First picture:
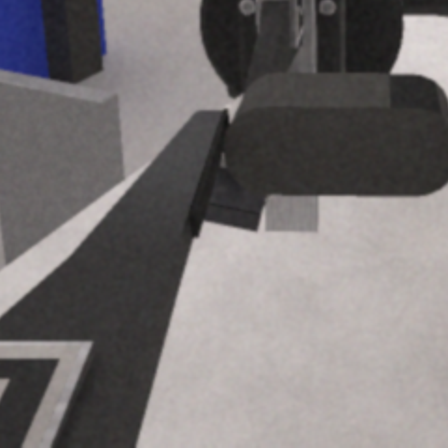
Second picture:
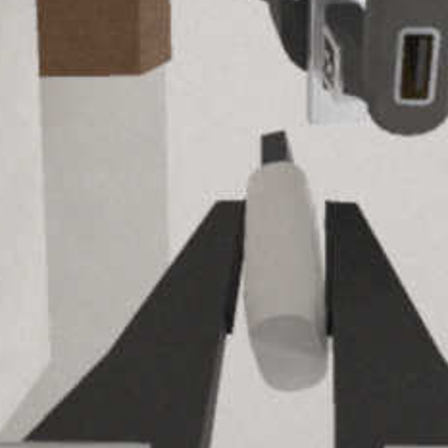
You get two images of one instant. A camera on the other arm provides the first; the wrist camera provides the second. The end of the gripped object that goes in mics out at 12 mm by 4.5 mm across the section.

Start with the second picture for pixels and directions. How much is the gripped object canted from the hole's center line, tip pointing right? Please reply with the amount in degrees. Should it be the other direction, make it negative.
-4
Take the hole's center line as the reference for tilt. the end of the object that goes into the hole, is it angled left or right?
left
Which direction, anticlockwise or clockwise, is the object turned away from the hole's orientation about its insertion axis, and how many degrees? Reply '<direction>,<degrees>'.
anticlockwise,13
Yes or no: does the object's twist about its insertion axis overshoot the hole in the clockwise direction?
No
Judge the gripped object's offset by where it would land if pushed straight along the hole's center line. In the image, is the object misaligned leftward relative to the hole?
Yes
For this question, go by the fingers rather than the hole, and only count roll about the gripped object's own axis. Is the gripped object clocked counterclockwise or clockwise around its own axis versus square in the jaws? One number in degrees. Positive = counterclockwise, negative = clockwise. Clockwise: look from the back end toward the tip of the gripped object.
13
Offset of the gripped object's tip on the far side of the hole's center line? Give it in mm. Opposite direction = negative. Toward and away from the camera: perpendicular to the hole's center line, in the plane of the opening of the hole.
16.4
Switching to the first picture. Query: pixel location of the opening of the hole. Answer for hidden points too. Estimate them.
(324, 107)
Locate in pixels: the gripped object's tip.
(228, 217)
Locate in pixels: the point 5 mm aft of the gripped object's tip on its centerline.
(234, 201)
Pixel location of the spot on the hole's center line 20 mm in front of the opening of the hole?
(332, 67)
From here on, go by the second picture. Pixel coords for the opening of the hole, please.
(416, 67)
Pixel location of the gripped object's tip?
(280, 159)
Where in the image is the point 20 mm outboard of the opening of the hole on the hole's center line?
(434, 128)
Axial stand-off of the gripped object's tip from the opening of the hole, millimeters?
0.4 mm
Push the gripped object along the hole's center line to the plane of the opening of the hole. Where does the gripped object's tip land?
(280, 157)
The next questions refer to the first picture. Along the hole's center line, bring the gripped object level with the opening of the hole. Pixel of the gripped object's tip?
(228, 218)
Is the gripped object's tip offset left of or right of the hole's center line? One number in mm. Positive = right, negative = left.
-11.3
